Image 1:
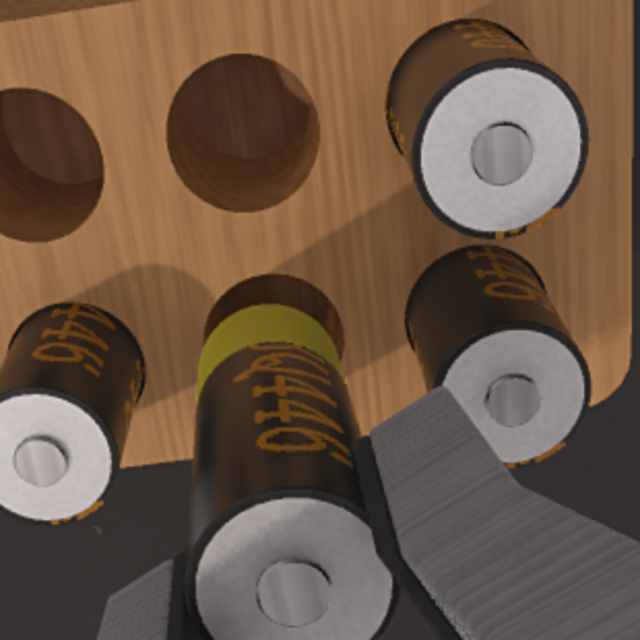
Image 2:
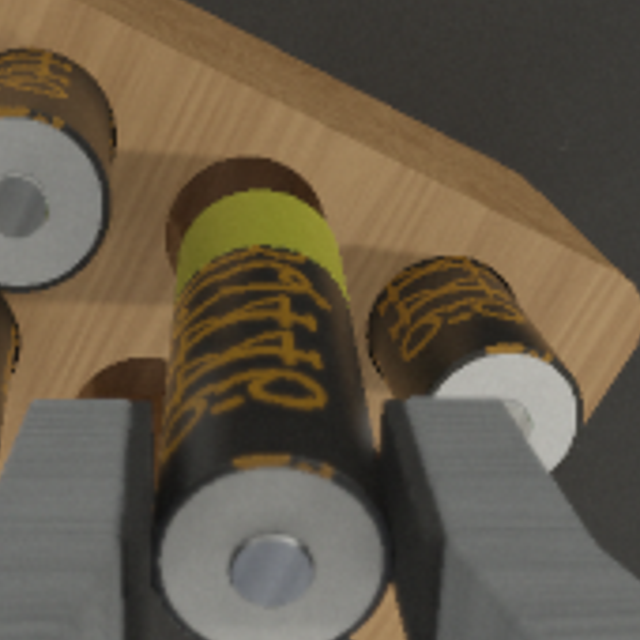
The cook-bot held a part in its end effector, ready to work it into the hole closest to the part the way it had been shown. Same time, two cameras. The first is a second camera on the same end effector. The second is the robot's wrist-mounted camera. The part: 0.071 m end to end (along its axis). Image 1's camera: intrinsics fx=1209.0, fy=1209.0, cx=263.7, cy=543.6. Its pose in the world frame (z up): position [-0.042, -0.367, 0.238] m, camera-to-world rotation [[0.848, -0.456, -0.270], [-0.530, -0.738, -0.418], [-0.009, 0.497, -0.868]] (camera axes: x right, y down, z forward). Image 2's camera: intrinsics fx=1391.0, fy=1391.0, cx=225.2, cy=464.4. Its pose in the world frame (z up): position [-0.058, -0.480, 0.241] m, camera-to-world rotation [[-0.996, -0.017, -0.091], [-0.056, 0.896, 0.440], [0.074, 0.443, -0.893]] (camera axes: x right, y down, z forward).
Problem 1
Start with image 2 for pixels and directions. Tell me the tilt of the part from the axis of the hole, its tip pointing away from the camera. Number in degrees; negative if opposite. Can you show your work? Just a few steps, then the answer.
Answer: Tip at (259, 268)
50 mm back along its center line: (266, 453)
If it were straight, that would be at (308, 431)
The difference has a component of 9.6 px further from the camera
At about 9.21 px/mm, that's 9.6 / 9.21 = 1.0 mm
Its tail end leans asin(1.0 / 50) = 1° that way, so its tip points nearer to the camera
So: -1
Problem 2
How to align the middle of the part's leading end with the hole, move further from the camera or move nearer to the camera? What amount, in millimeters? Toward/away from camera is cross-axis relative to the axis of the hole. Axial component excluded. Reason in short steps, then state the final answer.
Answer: Image 2: tip at (259, 268), hole at (246, 236)
Image 1: tip at (269, 373), hole at (273, 342)
Let g be the gap along the axis, d the offset away from image 2's camera, and s the offset to the right in image 2
s ≈ 0.5 mm
In image 2 it looks 4.3 mm out along the axis: 0.31 g + 0.95 d = 4.3
In image 1 it looks 4.5 mm out along the axis: 0.35 g - 0.58 d + 0.74 s = 4.5
Solving: g = 12.5 mm, d = 0.4 mm
So: 0.4 mm nearer
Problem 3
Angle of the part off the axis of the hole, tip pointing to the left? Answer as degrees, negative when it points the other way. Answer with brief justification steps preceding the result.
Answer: Tip at (259, 268)
50 mm back along its center line: (266, 453)
If it were straight, that would be at (308, 431)
The difference has a component of 46.2 px to the left
At about 10.29 px/mm, that's 46.2 / 10.29 = 4.5 mm
Its tail end leans asin(4.5 / 50) = 5° that way, so its tip points to the right
So: -5
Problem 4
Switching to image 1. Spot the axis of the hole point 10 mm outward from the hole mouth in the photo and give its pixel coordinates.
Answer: (273, 366)
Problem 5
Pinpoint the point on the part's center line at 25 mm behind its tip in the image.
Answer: (275, 430)
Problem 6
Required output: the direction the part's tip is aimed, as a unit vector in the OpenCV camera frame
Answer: [-0.03, -0.42, 0.91]
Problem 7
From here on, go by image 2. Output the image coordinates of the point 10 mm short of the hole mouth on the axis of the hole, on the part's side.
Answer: (252, 259)
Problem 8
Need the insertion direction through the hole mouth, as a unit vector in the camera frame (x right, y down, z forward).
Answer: [-0.07, -0.44, 0.89]
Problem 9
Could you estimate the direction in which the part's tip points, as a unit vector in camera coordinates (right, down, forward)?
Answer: [0.01, -0.48, 0.87]
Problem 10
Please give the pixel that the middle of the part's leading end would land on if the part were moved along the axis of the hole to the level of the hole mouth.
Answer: (250, 238)
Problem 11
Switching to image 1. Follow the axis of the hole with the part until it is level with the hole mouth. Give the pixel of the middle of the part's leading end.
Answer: (269, 343)
